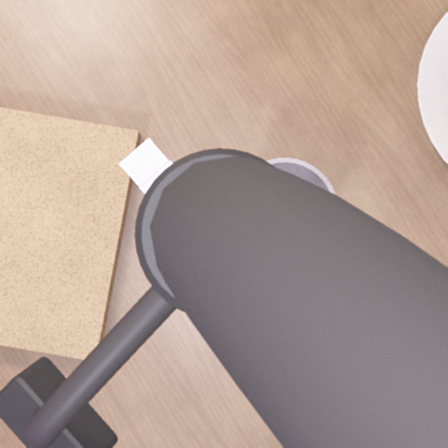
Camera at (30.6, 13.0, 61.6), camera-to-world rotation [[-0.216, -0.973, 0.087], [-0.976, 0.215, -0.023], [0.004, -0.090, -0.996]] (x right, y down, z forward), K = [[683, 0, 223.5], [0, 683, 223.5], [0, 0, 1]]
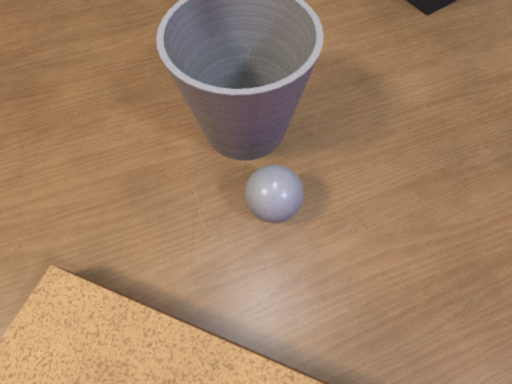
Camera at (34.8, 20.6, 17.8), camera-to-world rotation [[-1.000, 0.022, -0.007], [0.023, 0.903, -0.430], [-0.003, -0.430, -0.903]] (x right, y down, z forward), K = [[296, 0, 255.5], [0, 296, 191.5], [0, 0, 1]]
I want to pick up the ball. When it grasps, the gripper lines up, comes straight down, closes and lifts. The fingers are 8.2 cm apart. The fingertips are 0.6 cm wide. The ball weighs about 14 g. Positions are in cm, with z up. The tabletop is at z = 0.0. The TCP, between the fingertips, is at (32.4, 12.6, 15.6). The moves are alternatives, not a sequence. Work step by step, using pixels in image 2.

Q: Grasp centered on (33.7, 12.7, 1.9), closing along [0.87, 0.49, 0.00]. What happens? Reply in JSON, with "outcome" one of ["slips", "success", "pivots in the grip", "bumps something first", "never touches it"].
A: Open fingertips: (210, 218) and (326, 156)
Their height above the table: 1.9 cm
Way in: clear.
The fingers overlap it by 1.6 cm from their tips.
Width at the pads: 3.3 cm
Once gripped, the pads press on it about 15° from head-on.
Weight: about 14 g
Center of mass: (274, 193), 0.5 cm horizontally from the middle of where it's gripped
The pads can hold that.
Answer: {"outcome": "success"}

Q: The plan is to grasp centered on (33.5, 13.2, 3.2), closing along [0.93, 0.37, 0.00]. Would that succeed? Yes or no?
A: Open fingertips: (206, 210) and (341, 158)
Their height above the table: 3.2 cm
Way in: clear.
The fingers overlap it by 0.3 cm from their tips.
They meet a corner or a slope.
That's too steep for friction to hold.
Answer: No

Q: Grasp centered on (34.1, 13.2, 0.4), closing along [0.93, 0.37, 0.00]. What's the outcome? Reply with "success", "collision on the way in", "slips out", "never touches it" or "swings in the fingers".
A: Open fingertips: (203, 227) and (321, 181)
Their height above the table: 0.4 cm
Way in: clear.
The fingers overlap it by 3.1 cm from their tips.
Width at the pads: 3.4 cm
Once gripped, the pads press on it head-on.
Weight: about 14 g
Center of mass: (274, 193), 0.1 cm horizontally from the middle of where it's gripped
The pads can hold that.
Answer: success
